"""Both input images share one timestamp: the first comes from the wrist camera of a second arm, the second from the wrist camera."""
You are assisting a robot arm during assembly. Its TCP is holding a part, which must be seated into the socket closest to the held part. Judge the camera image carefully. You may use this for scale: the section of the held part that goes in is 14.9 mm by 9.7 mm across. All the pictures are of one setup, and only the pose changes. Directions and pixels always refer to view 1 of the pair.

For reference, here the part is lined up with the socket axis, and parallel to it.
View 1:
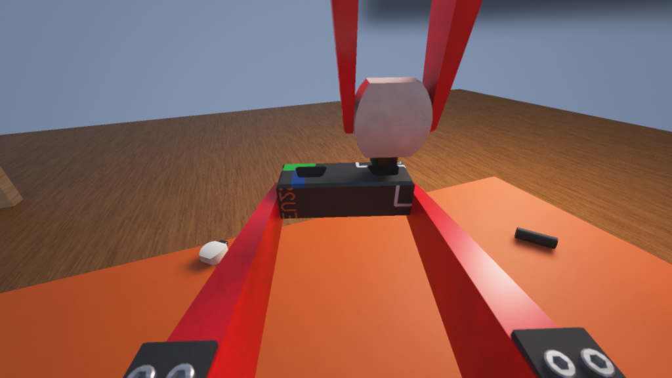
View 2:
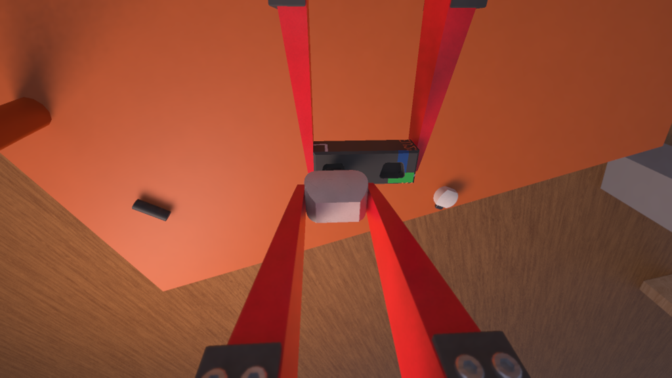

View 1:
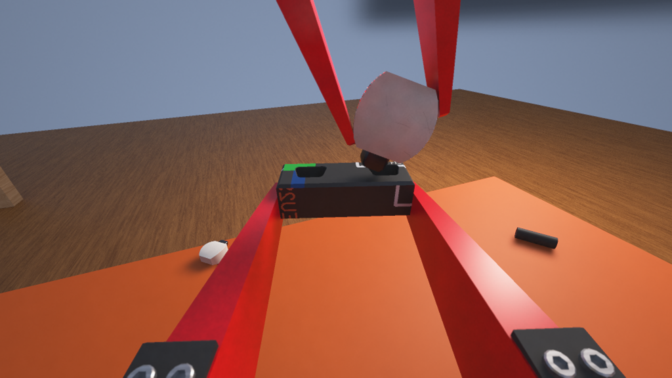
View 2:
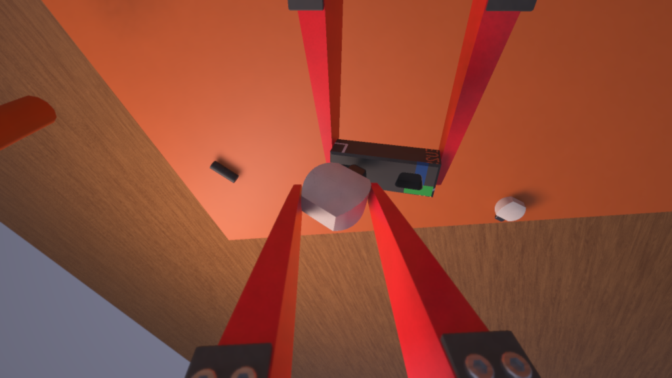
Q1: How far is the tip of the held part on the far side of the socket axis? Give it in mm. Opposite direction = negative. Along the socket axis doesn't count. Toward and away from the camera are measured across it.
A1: -6.4
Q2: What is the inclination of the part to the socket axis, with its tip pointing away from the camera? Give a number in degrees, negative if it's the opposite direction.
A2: -9.5

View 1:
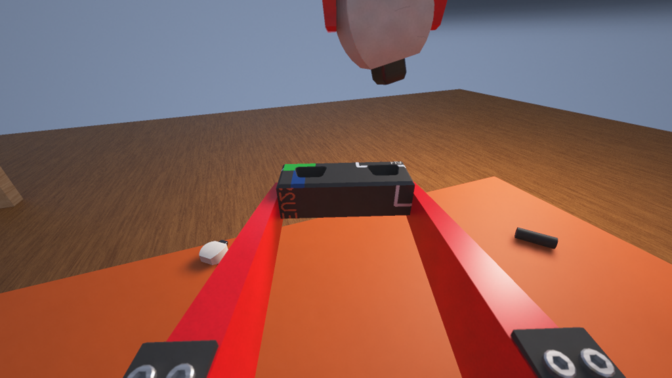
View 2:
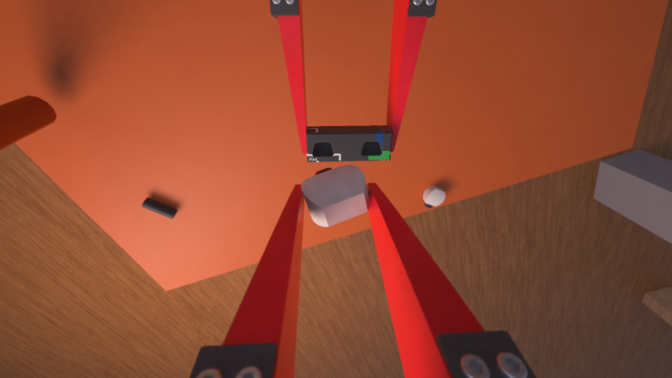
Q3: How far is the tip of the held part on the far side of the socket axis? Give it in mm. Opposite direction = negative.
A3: 1.7
